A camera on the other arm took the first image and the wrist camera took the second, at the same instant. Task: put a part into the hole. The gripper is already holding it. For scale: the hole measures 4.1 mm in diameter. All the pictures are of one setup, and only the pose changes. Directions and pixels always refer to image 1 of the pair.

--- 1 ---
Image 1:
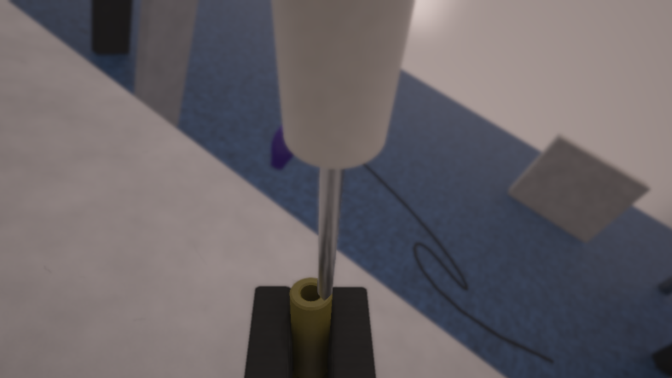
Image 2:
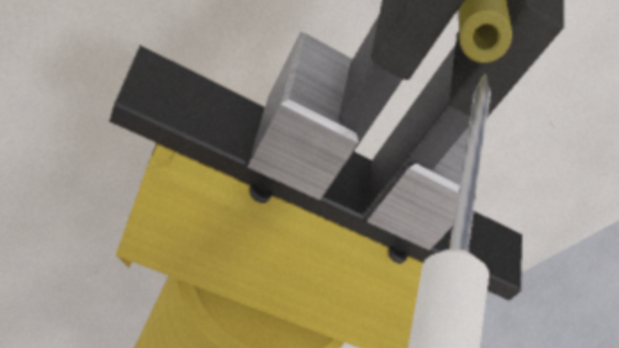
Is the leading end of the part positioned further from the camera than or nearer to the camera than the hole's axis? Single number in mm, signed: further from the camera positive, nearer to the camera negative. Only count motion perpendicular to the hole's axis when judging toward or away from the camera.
-4

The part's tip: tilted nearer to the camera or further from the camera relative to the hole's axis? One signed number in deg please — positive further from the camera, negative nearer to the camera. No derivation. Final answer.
17

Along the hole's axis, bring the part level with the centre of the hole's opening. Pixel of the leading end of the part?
[323, 309]

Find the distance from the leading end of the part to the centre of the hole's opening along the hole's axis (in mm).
3 mm

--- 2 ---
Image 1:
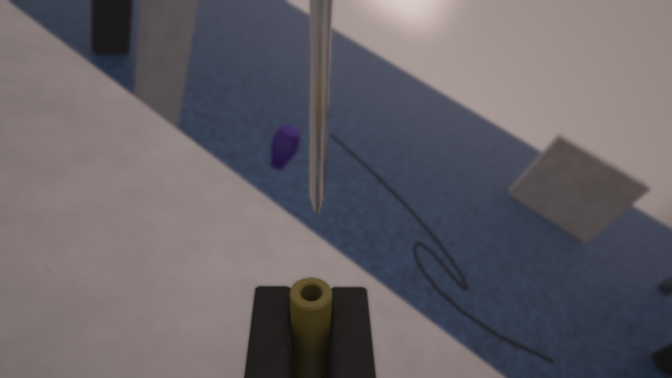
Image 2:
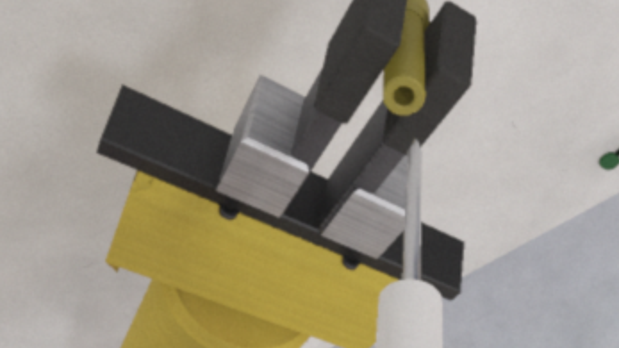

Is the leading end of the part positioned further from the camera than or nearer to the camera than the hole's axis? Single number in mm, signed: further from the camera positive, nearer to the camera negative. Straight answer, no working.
3

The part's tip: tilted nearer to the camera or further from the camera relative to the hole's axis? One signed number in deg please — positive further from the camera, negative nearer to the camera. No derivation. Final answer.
3

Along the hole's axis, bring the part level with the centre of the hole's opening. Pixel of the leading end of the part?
[315, 281]

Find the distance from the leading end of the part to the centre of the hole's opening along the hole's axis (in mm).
17 mm

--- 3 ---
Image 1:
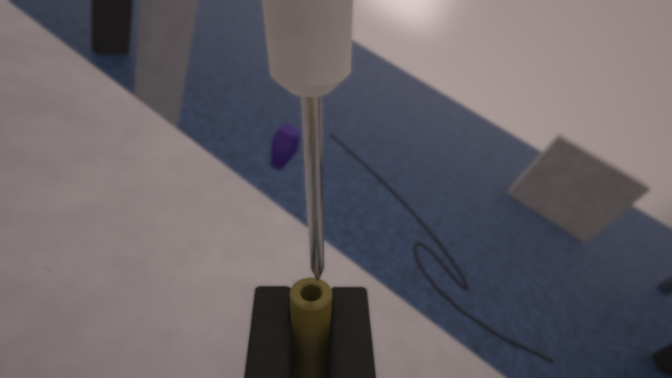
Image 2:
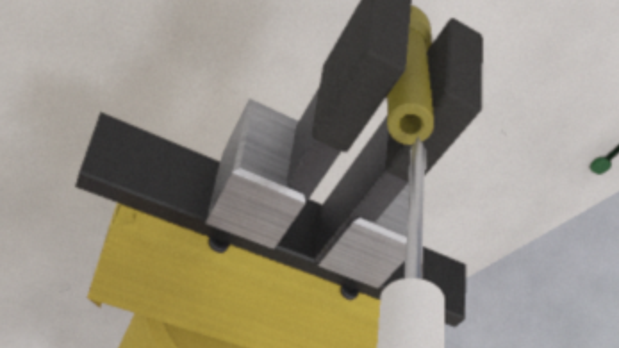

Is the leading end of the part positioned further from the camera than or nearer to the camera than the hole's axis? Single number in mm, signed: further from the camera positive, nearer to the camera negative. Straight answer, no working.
0

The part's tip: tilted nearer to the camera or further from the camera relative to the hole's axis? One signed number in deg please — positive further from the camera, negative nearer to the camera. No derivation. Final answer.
4

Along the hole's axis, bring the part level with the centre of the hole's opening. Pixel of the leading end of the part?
[317, 290]

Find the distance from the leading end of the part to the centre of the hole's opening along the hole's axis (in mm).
3 mm

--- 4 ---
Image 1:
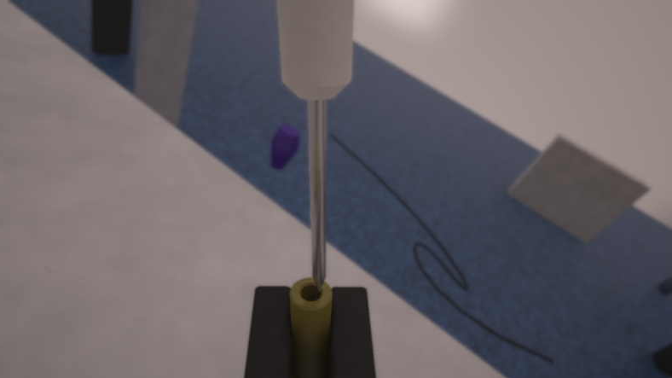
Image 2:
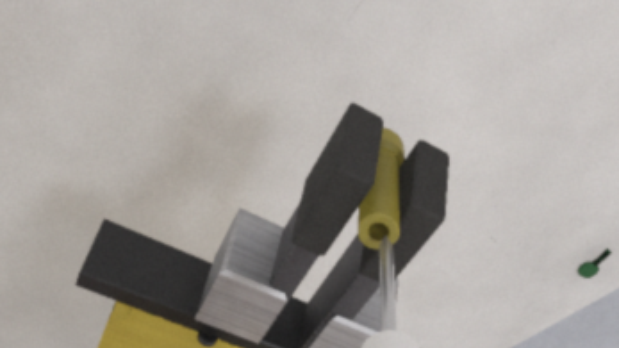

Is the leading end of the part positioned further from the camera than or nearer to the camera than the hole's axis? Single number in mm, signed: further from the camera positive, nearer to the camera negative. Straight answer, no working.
0

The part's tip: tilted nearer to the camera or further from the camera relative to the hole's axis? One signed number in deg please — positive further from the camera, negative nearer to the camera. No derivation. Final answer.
-5

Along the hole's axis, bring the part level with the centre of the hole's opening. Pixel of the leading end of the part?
[319, 291]

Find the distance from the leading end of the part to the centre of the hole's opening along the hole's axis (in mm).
0 mm

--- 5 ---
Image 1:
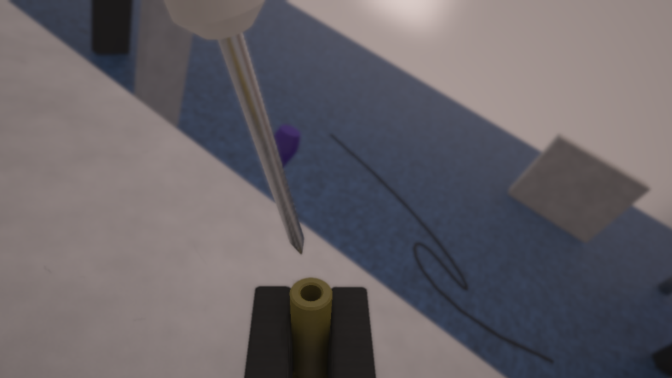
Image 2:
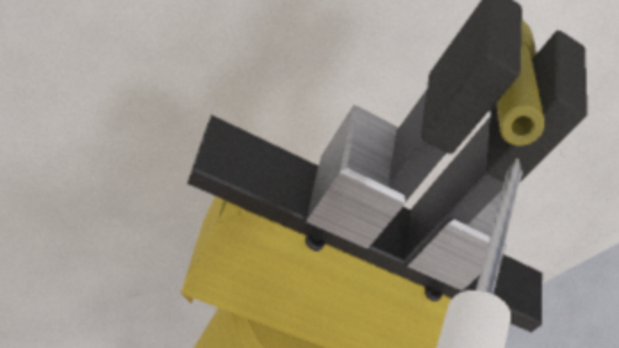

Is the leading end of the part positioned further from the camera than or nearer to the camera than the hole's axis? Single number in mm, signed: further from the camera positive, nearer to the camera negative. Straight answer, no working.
-1

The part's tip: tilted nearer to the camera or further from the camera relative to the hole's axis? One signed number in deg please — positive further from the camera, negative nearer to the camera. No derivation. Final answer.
9

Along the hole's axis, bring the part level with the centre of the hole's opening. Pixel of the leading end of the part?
[301, 295]

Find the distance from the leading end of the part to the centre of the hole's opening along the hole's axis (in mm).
11 mm
